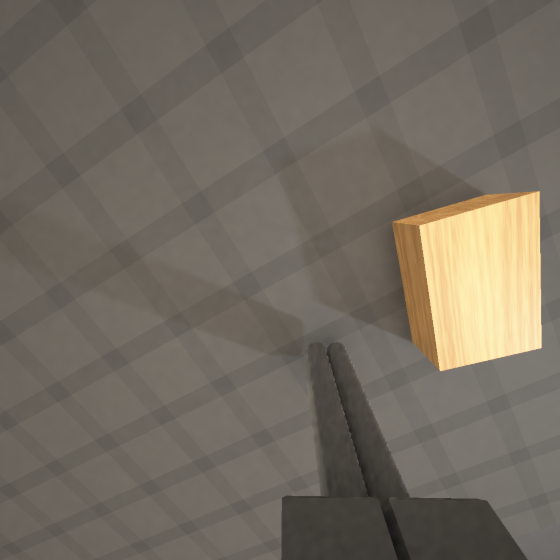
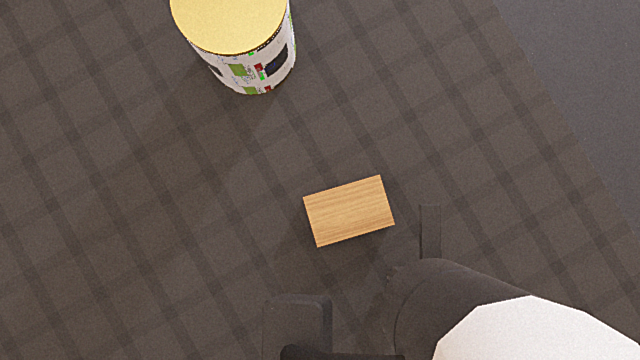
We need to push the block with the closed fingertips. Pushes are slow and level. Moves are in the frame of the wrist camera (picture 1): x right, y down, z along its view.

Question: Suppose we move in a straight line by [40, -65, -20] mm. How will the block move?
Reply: It slides, and turns clockwise by about 30° (seen from above).

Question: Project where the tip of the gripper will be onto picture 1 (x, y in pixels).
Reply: [429, 223]

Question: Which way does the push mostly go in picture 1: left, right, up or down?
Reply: up

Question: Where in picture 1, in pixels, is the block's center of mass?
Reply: [463, 282]
